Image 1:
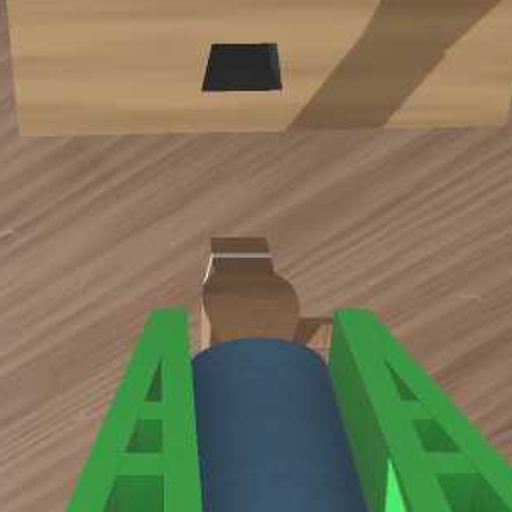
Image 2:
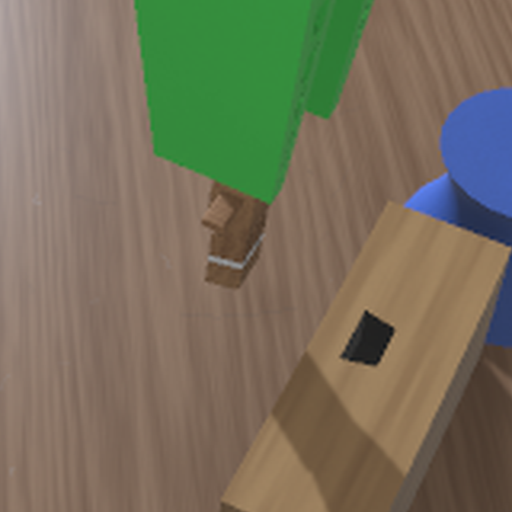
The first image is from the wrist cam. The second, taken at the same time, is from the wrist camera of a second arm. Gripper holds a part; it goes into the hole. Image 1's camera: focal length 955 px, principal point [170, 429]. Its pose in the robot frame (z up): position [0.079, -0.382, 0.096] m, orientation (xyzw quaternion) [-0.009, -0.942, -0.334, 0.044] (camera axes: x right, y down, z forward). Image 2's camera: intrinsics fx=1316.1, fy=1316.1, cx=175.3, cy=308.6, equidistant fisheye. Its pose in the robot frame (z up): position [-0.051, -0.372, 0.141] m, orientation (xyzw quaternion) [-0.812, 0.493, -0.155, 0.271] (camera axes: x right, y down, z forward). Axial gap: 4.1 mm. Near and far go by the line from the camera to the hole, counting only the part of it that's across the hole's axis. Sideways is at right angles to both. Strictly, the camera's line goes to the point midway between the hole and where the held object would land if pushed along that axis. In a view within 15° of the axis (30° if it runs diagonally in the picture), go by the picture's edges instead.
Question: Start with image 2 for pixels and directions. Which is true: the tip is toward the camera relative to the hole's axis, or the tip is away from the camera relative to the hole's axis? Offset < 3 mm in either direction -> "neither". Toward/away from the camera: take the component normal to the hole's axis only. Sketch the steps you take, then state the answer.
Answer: Image 2: tip at [233, 268], hole at [369, 340]
Image 1: tip at [236, 254], hole at [243, 67]
Let g be the gap along the axis, d the offset away from image 2's camera, and s the offset to the right in image 2
s ≈ -21.4 mm
In image 2 it looks 7.1 mm out along the axis: 0.58 g + 0.81 d + 0.08 s = 7.1
In image 1 it looks -10.4 mm across the axis (right is positive): -0.99 d + 0.13 s = -10.4
Solving: g = 4.4 mm, d = 7.7 mm
So: Away
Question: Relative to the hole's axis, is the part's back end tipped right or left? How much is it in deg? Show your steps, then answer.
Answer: Tip at [233, 268]
10 mm back along its center line: [240, 224]
If it were straight, that would be at [234, 226]
The difference has a component of 5.7 px right
At about 6.89 px/mm, that's 5.7 / 6.89 = 0.8 mm
Its back end leans asin(0.8 / 10) = 5° that way, so its tip points left
So: Right, 5°
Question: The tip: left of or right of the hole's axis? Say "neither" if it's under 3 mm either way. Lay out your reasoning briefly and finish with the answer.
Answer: Tip at [233, 268], hole at [369, 340]
Gap along the axis ≈ 4.1 mm
Pushed straight in, it lands at [233, 285]
Its miss has a component of 141.7 px left
Scale that way ≈ 6.61 px/mm
Offset = 141.7 / 6.61 = 21.4 mm
So: Left
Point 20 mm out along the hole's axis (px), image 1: [271, 132]
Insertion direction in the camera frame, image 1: [-0.09, -0.63, 0.77]
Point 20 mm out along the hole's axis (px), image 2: [384, 257]
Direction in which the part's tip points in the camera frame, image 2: [-0.07, 0.62, 0.78]
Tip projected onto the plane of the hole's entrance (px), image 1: [232, 239]
